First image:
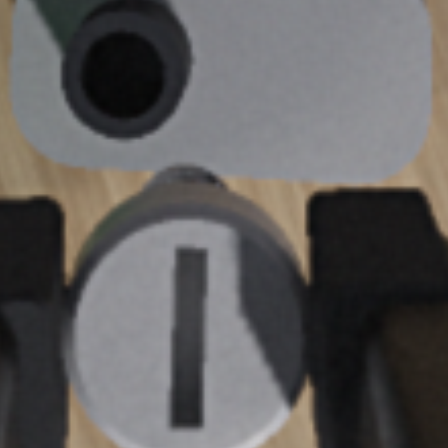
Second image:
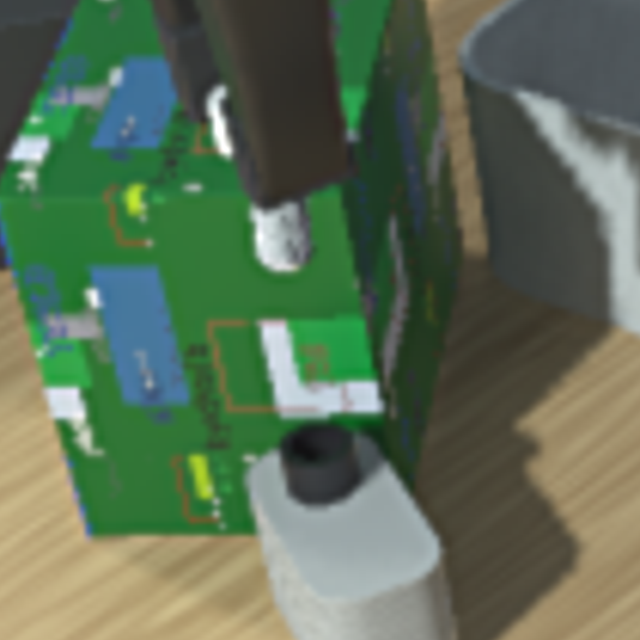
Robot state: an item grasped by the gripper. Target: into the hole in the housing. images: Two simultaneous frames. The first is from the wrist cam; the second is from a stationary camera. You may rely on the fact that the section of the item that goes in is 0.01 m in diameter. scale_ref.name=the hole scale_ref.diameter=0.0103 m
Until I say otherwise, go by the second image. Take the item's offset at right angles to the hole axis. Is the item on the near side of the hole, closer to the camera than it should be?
Yes
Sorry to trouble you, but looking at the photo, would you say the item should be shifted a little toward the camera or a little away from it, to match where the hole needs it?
away
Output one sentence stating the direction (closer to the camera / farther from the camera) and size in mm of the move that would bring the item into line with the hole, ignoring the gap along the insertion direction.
Move it 11.9 mm farther from the camera.
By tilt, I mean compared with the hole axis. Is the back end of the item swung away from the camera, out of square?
No
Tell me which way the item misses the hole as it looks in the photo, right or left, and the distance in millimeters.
Right, 1.8 millimeters
